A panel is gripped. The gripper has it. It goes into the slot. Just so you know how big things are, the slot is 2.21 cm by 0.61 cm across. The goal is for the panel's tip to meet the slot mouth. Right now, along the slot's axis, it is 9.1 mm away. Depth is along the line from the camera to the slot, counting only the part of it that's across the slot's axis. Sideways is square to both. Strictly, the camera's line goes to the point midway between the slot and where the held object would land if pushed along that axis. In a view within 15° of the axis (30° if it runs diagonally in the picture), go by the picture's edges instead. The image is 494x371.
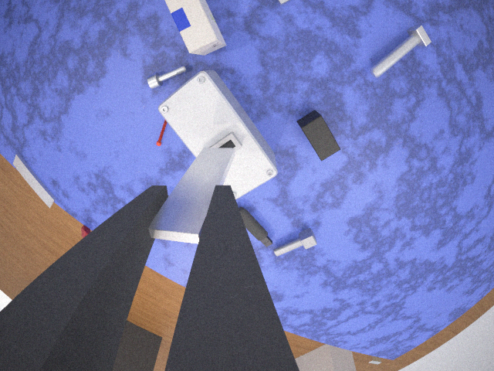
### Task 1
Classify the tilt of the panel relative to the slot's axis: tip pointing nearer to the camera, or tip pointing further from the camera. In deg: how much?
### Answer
nearer, 4°

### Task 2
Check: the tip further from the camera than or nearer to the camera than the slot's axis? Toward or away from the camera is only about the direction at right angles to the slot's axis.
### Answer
nearer

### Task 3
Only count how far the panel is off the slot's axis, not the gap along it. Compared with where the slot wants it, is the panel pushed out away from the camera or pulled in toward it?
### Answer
Pulled in

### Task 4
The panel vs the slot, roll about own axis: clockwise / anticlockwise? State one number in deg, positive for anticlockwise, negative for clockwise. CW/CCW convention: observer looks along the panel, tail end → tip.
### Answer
-35

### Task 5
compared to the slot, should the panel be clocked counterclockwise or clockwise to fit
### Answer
counterclockwise

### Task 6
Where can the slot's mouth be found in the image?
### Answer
(220, 151)

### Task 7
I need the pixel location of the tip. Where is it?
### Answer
(219, 151)

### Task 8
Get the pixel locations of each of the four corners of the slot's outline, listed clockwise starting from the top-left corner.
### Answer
(205, 156), (230, 139), (235, 146), (210, 163)

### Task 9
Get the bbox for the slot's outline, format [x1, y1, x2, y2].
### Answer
[205, 139, 235, 163]

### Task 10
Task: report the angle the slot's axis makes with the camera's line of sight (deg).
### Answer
21°

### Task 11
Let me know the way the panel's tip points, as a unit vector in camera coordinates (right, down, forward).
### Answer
[0.11, -0.49, 0.86]

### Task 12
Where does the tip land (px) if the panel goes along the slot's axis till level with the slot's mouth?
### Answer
(221, 146)

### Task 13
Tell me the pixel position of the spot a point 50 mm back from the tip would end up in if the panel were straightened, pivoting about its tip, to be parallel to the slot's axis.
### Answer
(205, 186)

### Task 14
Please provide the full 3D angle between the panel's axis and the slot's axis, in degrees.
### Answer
5°
